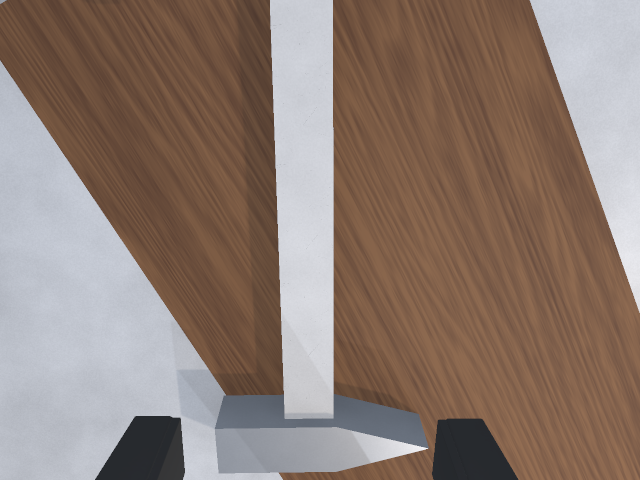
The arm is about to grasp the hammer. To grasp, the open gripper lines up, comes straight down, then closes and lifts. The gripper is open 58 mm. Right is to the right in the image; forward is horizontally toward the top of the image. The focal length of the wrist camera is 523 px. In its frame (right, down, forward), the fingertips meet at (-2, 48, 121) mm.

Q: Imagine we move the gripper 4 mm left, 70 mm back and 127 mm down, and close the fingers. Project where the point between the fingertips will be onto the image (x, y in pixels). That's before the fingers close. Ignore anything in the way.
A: (305, 384)

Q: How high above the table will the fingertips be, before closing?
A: 8 mm

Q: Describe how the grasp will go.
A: It's held firmly, and lifts cleanly.
